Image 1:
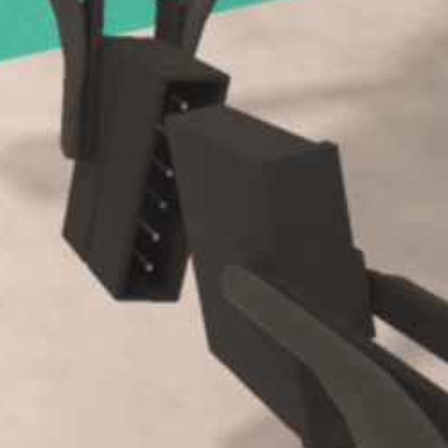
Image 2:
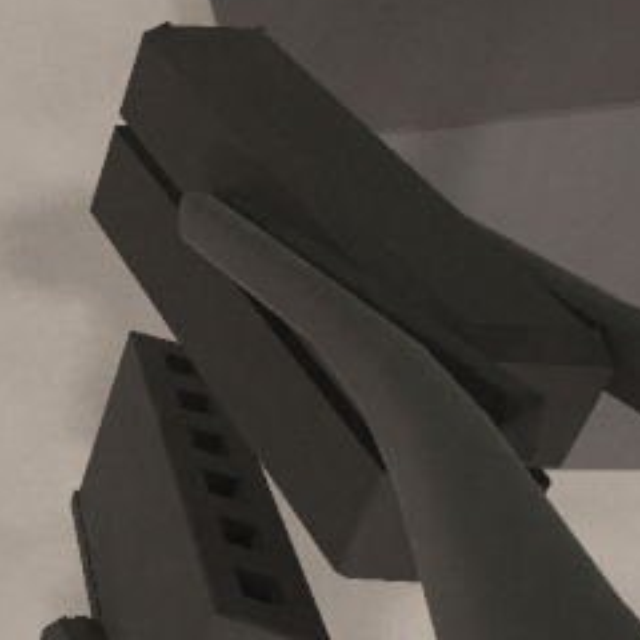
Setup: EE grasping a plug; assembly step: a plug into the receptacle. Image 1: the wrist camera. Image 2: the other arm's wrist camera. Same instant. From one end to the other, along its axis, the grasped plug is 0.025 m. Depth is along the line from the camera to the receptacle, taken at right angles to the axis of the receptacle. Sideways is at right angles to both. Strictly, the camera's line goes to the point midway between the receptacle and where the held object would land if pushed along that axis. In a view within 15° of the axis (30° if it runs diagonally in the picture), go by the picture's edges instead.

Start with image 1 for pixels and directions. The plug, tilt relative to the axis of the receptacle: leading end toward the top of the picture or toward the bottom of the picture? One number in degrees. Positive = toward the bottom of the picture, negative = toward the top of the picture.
3

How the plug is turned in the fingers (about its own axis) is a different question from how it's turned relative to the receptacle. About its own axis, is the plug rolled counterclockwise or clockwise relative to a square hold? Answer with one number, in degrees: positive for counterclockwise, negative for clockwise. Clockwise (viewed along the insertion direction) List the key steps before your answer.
Across its leading end, its midline runs from [185, 235] to [242, 222]
Square in the fingers, that would run from [185, 227] to [242, 231]
So it's rolled about 18° counterclockwise
Final answer: 18

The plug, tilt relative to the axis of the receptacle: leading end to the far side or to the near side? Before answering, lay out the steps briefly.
Leading end at [214, 229]
10 mm back along its center line: [252, 256]
If it were straight, that would be at [256, 264]
The difference has a component of 7.4 px to the near side
At about 6.04 px/mm, that's 7.4 / 6.04 = 1.2 mm
Its tail end leans asin(1.2 / 10) = 7° that way, so its leading end points to the far side
Final answer: Far side

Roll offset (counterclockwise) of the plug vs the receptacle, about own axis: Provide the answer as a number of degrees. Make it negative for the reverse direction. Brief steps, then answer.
Across its leading end, its midline runs from [185, 235] to [242, 222]
Matched to the receptacle, that would run from [185, 227] to [242, 231]
So it's rolled about 18° counterclockwise
Final answer: 18
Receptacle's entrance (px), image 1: [171, 193]
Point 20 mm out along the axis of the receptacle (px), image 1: [246, 256]
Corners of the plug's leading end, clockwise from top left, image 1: [163, 116], [220, 102], [263, 337], [207, 349]
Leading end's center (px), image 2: [217, 463]
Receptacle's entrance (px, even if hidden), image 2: [256, 366]
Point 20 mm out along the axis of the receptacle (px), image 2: [194, 520]
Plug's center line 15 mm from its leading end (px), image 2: [173, 586]
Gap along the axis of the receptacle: 12.2 mm
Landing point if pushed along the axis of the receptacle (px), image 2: [255, 367]
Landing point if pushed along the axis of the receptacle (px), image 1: [170, 193]
